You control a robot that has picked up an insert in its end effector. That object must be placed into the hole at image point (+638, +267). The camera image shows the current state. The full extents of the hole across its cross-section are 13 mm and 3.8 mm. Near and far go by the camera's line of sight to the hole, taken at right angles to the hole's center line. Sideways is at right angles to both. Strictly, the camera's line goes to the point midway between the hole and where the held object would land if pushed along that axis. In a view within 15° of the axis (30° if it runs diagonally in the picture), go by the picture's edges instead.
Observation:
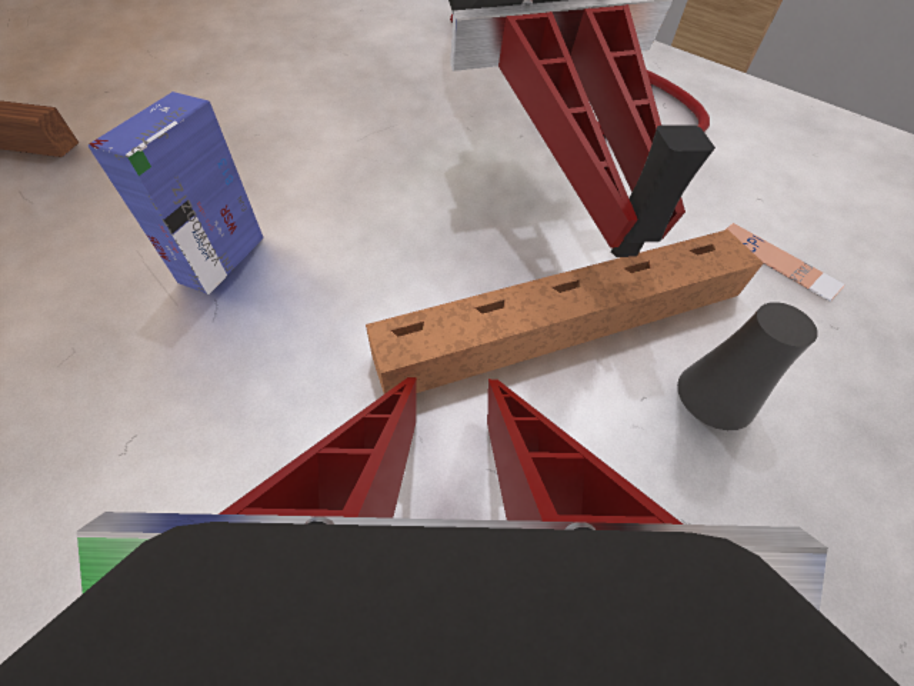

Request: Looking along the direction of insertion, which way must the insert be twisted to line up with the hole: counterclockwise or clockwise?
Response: counterclockwise
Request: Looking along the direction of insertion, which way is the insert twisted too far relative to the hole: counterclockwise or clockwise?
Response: clockwise
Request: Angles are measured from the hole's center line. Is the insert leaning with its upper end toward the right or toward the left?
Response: Its upper end is leaning toward the right.
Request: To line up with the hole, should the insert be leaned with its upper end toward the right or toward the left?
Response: Its upper end should be leaned toward the left.
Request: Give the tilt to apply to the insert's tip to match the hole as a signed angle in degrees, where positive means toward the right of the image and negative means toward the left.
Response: +3°
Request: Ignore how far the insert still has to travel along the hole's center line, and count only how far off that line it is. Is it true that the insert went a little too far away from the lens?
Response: No
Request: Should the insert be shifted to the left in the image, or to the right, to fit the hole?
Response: It should be shifted to the right.
